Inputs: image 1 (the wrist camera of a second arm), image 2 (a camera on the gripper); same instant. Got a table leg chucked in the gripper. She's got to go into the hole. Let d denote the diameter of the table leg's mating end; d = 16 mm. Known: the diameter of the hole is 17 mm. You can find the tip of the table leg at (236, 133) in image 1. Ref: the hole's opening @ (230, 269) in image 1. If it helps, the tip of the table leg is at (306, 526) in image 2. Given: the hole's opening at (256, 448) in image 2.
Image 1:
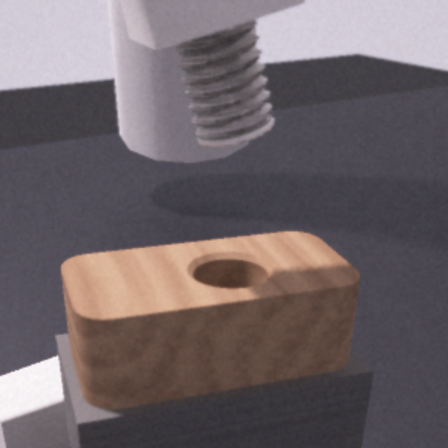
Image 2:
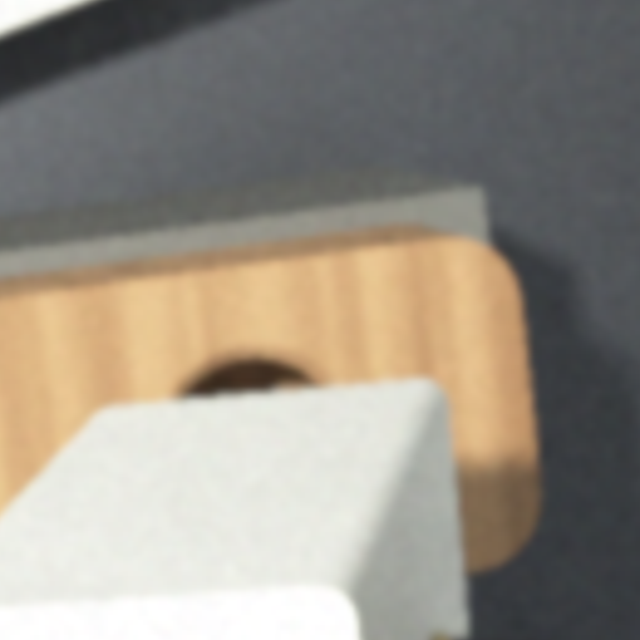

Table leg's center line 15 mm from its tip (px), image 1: (218, 53)
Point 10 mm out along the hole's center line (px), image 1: (231, 226)
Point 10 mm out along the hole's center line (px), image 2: (272, 465)
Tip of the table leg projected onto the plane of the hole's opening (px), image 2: (255, 468)
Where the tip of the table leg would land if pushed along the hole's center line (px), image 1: (232, 272)
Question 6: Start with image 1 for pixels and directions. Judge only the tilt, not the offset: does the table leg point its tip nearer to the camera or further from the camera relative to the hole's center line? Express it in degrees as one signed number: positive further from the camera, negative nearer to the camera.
2.1
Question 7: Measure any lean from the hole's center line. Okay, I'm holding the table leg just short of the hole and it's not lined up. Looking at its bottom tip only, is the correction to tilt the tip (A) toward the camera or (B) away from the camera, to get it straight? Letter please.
A
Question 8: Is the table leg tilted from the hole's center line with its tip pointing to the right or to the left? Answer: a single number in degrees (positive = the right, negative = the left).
14.4
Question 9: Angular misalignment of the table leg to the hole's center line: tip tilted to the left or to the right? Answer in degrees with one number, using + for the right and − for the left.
14.4
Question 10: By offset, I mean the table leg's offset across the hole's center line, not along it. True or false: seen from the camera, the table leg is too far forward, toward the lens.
True
